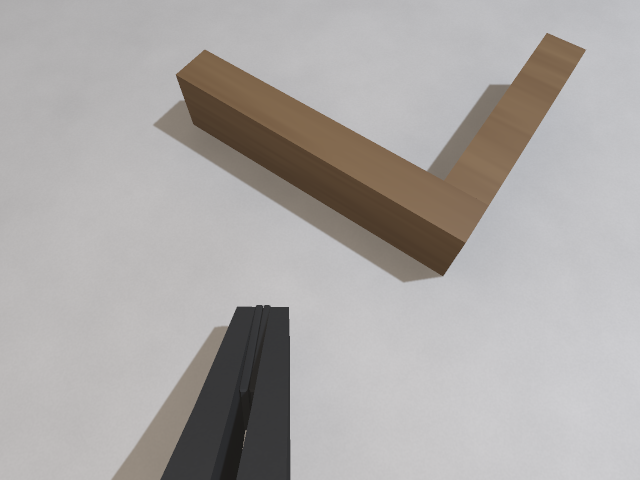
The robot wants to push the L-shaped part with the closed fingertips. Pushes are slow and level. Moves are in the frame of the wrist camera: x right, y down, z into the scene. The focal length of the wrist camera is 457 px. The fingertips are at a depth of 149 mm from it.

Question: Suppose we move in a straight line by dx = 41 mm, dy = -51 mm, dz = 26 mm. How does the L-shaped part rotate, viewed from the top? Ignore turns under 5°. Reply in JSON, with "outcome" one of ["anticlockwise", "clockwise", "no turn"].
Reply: {"outcome": "no turn"}

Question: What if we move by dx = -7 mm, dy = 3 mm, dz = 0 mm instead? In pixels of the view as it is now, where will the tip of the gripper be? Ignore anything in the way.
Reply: [244, 331]
